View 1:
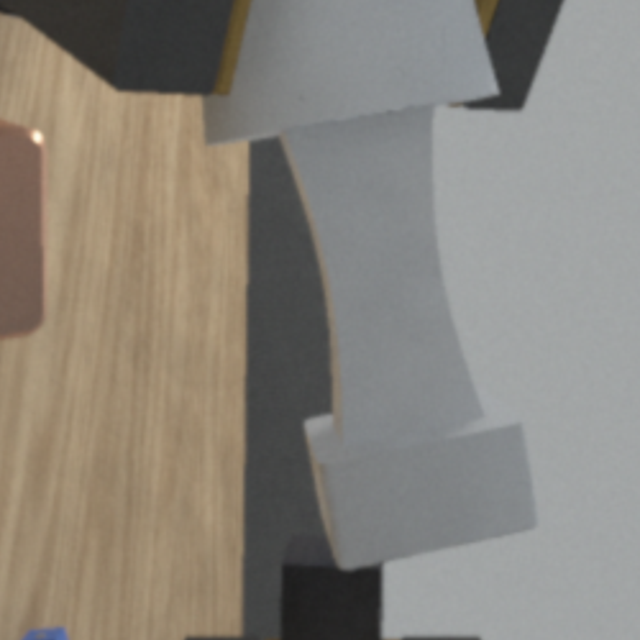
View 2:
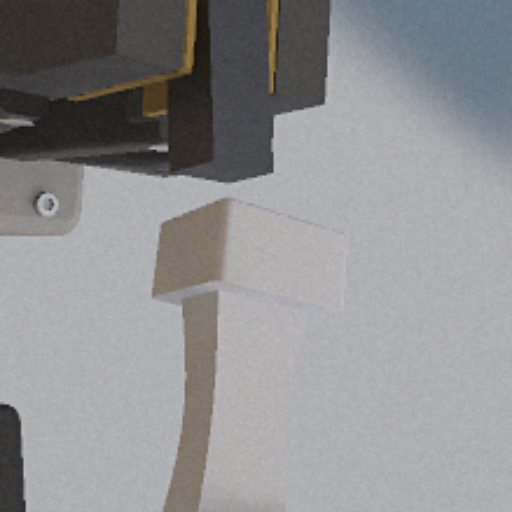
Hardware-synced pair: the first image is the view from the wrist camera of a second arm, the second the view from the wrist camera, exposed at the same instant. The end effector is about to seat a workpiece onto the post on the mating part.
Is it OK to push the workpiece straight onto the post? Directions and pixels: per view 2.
No. Swing the workpiece's tail end 8° right and 8° to the far side, pivoting on its leading end. Turn it 12° clockwise, as seen from its tail end. Move the workpiece 3 mm left and 9 mm to the near side. Then slide it straight on.
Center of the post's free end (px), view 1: [334, 551]
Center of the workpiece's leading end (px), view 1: [423, 519]
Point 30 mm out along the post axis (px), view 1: [339, 253]
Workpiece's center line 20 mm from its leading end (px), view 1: [387, 314]
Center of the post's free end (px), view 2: [221, 173]
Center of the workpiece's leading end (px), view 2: [252, 228]
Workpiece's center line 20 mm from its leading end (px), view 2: [236, 390]
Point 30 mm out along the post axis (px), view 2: [231, 439]
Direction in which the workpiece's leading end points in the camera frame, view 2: [0.11, -0.96, 0.26]
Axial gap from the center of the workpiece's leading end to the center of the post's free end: 5 mm
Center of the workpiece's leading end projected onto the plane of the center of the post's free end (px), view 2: [251, 187]
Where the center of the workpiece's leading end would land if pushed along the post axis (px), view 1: [422, 571]
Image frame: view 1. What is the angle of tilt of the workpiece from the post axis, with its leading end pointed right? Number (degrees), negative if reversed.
11
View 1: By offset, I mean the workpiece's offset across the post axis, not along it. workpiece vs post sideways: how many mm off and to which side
9 mm, right
